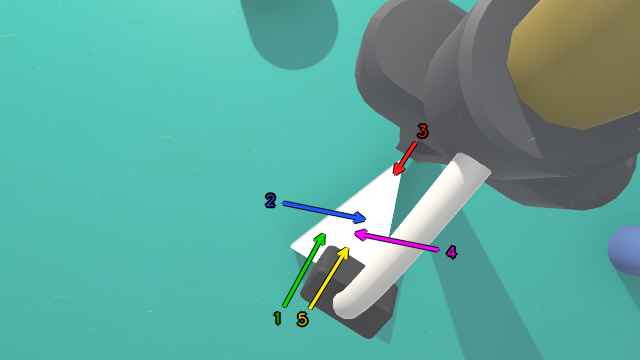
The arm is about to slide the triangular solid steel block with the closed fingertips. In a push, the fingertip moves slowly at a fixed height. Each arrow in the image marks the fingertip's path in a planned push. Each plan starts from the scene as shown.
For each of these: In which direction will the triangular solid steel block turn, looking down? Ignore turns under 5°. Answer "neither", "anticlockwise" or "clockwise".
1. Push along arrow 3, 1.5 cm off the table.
neither
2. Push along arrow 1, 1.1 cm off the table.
clockwise
